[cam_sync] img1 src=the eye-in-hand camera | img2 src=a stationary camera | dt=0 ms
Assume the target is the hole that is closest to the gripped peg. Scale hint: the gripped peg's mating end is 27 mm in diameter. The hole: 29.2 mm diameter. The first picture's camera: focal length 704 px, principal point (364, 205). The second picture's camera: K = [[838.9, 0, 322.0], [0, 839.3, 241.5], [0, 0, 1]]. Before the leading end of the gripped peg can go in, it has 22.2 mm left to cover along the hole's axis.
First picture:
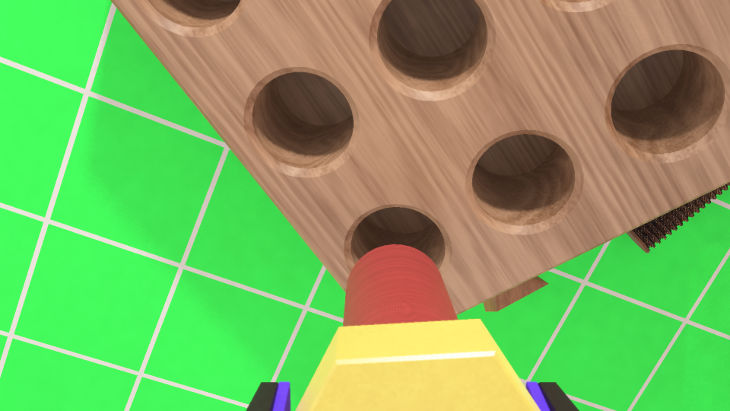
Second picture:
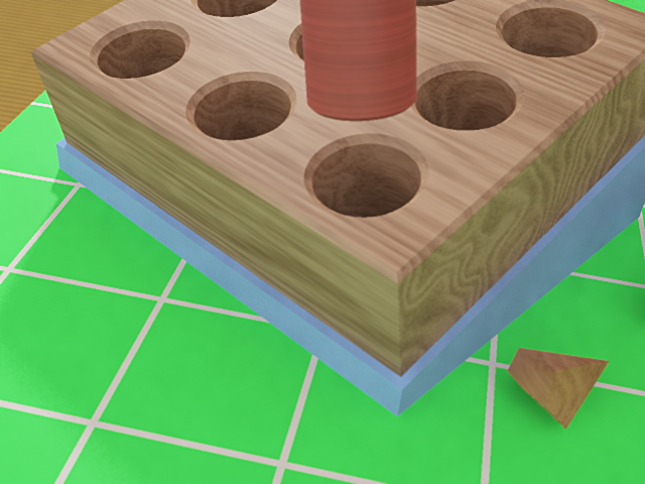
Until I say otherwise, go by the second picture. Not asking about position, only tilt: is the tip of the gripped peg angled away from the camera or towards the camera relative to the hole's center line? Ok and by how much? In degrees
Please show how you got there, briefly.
Tip at (361, 103)
20 mm back along its center line: (358, 22)
If it were straight, that would be at (357, 33)
The difference has a component of 14.3 px away from the camera
At about 2.36 px/mm, that's 14.3 / 2.36 = 6.1 mm
Its rear end leans asin(6.1 / 20) = 18° that way, so its tip points towards the camera
Answer: 18° towards

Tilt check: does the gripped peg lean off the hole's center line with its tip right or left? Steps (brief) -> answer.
Tip at (361, 103)
20 mm back along its center line: (358, 22)
If it were straight, that would be at (357, 33)
The difference has a component of 2.3 px right
At about 4.31 px/mm, that's 2.3 / 4.31 = 0.5 mm
Its rear end leans asin(0.5 / 20) = 1° that way, so its tip points left
Answer: left

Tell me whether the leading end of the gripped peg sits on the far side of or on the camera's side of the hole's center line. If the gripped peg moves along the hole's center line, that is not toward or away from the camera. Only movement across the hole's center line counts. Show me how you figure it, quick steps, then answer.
The second picture: tip at (361, 103), hole at (366, 173)
The first picture: tip at (394, 290), hole at (397, 252)
Let g be the gap along the axis, d the offset away from the second picture's camera, and s the offset to the right in the second picture
s ≈ 0.1 mm
In the second picture it looks 17.2 mm out along the axis: 0.75 g + 0.67 d = 17.2
In the first picture it looks 10.6 mm out along the axis: 0.52 g - 0.85 d + 0.12 s = 10.6
Solving: g = 22.0 mm, d = 1.0 mm
Answer: far side
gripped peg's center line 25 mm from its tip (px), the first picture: (399, 321)
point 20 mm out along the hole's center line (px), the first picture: (394, 289)
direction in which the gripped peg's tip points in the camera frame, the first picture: [0.00, -0.18, 0.98]
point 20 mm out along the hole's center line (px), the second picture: (362, 113)
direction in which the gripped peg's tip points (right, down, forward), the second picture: [0.06, 0.88, 0.48]
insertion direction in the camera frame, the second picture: [0.09, 0.69, 0.72]
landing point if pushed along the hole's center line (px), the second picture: (366, 170)
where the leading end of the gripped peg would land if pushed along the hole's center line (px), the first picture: (398, 249)

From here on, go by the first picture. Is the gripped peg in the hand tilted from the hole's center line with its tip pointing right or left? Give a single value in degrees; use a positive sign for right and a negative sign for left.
-4

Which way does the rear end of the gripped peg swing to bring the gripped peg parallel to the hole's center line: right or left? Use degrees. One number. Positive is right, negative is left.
-4
